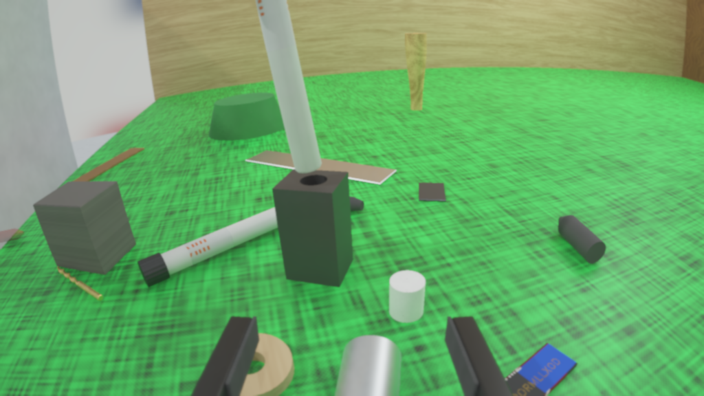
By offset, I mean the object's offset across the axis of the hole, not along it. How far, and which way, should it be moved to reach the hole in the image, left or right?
1.6 mm right
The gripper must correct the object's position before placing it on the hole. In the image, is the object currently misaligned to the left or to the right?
To the left
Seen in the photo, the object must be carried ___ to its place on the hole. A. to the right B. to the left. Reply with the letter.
A
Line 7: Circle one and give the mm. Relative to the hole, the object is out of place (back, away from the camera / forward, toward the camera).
Forward, toward the camera, 2.4 mm
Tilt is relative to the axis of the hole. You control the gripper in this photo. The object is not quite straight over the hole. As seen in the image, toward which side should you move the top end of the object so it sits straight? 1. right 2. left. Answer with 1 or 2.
1
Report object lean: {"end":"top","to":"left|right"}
{"end":"top","to":"left"}
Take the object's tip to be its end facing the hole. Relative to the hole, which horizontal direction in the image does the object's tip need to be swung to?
Left
